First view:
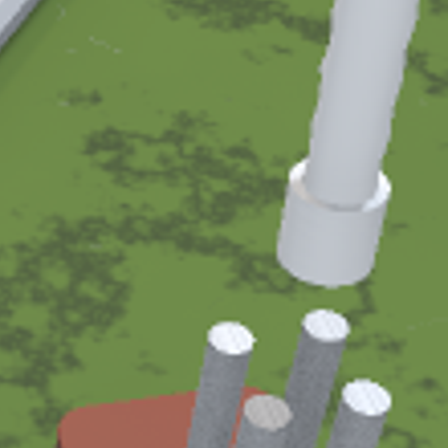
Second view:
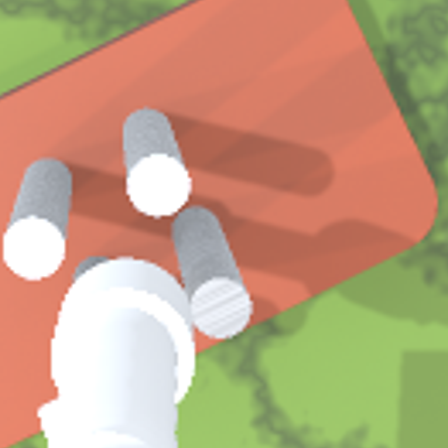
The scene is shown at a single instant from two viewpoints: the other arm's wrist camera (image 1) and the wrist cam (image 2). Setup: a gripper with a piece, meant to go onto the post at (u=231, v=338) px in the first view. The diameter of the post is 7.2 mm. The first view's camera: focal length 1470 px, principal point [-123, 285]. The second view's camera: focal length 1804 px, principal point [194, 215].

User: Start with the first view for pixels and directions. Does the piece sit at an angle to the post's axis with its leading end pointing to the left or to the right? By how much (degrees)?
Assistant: Right, 2 degrees

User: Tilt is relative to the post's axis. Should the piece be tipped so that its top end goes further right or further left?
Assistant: right

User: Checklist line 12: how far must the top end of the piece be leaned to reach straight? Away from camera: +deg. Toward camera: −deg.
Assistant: -2°

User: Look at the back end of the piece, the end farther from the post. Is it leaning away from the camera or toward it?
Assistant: Away

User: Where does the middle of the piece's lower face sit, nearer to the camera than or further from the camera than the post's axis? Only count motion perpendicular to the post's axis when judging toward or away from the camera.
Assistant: Nearer

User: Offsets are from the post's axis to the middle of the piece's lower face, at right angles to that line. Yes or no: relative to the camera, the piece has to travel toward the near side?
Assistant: No
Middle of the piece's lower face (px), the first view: [324, 257]
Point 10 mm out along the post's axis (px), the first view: [240, 293]
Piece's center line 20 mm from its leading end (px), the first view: [346, 148]
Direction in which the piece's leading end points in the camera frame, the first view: [0.04, 0.76, 0.65]
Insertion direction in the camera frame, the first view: [0.01, 0.73, 0.68]
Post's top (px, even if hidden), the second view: [96, 369]
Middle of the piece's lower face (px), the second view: [126, 323]
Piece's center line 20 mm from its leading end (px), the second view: [120, 376]
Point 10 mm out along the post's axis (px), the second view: [96, 391]
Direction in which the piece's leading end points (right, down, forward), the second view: [-0.01, -0.19, 0.98]
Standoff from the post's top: 23.3 mm
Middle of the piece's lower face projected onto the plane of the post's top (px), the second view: [124, 280]
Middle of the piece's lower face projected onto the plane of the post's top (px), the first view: [296, 365]

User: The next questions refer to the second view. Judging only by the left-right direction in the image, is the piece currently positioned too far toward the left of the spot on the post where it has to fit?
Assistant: No
